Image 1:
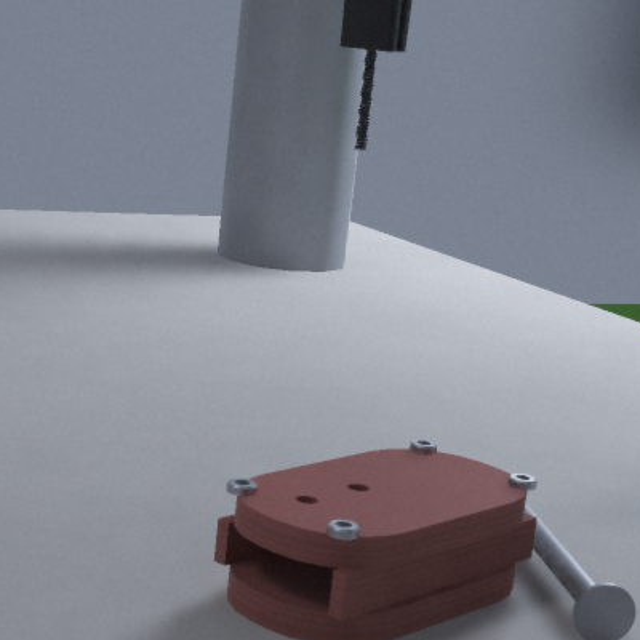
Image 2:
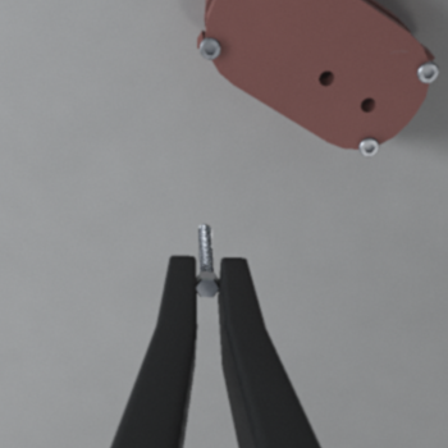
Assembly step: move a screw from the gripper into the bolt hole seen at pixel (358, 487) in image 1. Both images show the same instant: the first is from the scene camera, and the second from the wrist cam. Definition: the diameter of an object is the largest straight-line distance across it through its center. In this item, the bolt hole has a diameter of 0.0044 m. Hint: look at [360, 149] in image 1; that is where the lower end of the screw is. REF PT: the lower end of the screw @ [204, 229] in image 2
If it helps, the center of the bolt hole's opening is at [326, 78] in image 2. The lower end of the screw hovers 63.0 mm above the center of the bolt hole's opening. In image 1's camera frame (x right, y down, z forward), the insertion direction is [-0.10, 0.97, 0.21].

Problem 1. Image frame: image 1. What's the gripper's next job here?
Shift the screw 8 mm right and 37 mm to the near side. Then slide it straight in.
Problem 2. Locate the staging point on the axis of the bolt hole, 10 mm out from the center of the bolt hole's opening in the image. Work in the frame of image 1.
[364, 439]
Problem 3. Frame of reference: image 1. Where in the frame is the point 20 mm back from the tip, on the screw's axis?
[371, 55]
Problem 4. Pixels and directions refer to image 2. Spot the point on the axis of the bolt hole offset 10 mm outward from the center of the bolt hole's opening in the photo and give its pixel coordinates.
[332, 91]
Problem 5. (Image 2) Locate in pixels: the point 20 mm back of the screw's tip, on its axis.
[206, 277]
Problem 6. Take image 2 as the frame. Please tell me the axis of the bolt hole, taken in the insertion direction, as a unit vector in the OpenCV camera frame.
[-0.01, -0.58, 0.82]
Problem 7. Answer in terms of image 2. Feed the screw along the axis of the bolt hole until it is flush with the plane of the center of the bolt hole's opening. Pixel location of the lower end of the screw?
[200, 122]
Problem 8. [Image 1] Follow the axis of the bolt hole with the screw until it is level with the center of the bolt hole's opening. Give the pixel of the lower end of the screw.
[327, 432]
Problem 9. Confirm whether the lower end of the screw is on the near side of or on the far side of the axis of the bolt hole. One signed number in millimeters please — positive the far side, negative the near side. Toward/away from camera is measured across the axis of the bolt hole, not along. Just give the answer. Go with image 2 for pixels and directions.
3
